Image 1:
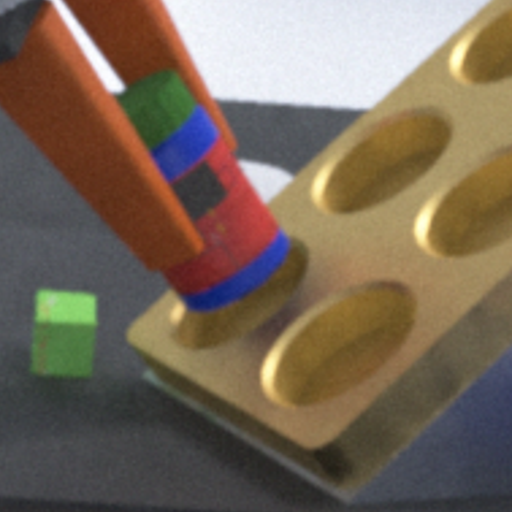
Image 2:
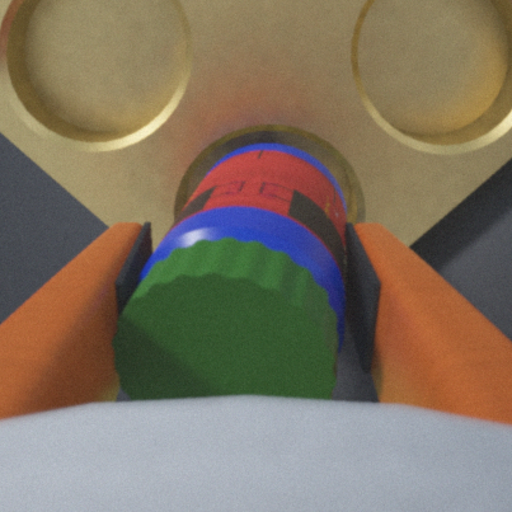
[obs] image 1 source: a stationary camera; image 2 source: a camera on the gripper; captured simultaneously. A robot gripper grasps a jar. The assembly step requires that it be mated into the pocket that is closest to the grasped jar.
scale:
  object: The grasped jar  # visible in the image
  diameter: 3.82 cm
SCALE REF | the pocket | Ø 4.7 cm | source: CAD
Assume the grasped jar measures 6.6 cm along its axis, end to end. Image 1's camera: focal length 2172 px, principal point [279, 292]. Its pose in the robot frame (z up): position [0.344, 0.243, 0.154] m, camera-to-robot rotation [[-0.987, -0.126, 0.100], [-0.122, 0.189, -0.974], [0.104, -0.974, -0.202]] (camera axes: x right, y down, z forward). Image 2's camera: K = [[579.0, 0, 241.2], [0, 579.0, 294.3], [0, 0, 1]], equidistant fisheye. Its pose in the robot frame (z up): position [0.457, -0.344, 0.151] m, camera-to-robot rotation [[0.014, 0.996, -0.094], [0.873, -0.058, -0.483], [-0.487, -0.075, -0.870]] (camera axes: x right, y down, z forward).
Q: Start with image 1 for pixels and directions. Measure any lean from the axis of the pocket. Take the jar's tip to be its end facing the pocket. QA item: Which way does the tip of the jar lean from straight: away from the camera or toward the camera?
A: The tip leans 9° toward the camera.

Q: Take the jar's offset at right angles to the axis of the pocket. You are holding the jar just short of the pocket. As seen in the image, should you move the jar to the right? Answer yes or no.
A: No

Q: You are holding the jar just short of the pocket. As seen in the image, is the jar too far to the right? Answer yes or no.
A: Yes

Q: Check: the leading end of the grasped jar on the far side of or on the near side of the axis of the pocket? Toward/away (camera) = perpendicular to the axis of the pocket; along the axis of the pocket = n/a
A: Near side

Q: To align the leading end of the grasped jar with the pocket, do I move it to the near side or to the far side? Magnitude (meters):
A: 0.0018 m to the far side
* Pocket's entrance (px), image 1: [238, 291]
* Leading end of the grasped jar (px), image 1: [239, 278]
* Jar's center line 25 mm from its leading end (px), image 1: [196, 213]
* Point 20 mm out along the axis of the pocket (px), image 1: [204, 244]
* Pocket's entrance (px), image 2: [270, 219]
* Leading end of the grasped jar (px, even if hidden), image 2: [271, 213]
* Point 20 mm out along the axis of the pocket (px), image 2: [273, 249]
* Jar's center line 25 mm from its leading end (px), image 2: [257, 257]
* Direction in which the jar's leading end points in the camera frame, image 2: [0.17, -0.50, 0.85]
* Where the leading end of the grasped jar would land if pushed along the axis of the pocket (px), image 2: [271, 207]
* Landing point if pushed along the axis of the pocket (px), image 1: [247, 288]

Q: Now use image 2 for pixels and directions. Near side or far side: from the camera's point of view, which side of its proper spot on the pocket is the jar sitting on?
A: Near side

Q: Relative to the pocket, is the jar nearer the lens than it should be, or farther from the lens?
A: Nearer
